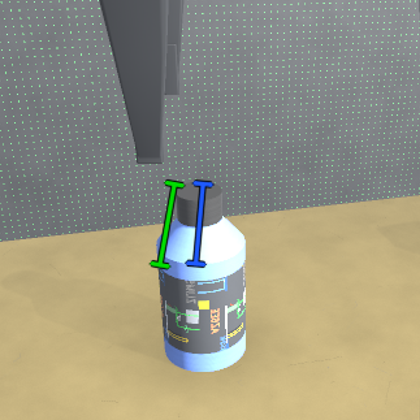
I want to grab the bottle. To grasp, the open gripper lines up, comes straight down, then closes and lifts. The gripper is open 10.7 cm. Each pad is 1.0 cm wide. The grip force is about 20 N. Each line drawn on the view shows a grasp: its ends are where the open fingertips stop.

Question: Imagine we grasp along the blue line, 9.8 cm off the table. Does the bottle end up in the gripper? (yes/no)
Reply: yes
